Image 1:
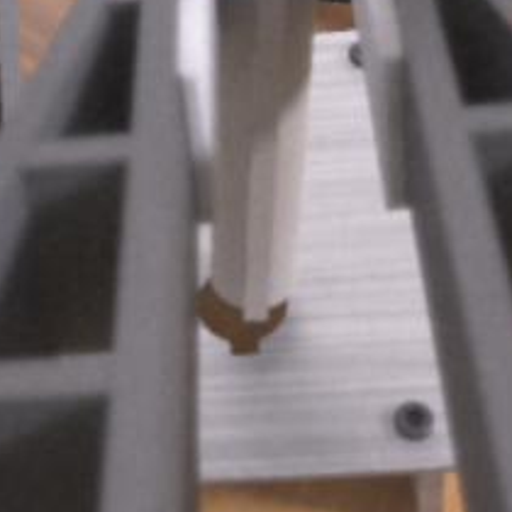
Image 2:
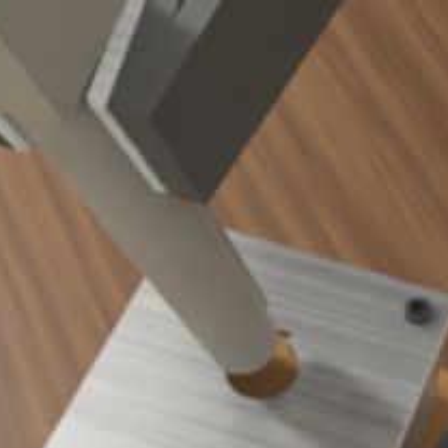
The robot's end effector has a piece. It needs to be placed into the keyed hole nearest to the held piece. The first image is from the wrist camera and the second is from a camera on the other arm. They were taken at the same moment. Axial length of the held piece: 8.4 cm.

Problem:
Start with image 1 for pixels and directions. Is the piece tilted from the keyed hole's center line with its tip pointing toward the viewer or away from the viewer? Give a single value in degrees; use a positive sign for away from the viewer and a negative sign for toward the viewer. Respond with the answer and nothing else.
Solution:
-9

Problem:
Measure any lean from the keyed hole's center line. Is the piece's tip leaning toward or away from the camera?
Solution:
It's leaning toward the camera.

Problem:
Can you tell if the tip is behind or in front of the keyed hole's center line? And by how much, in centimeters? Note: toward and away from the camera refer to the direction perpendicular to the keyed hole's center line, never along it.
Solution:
0.0 cm
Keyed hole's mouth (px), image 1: [242, 302]
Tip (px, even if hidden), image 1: [252, 278]
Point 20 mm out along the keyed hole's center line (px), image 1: [228, 214]
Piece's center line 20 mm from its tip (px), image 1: [258, 164]
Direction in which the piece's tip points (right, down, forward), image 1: [0.03, 0.78, 0.63]
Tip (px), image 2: [245, 343]
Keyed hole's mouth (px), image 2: [261, 367]
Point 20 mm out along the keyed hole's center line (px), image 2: [239, 287]
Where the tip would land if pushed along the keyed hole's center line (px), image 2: [251, 363]
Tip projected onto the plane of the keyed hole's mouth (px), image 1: [256, 302]

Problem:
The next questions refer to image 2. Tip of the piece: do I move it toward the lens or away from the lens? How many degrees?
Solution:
Toward the lens, 4°

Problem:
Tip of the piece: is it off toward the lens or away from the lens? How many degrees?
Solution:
Away from the lens, 4°
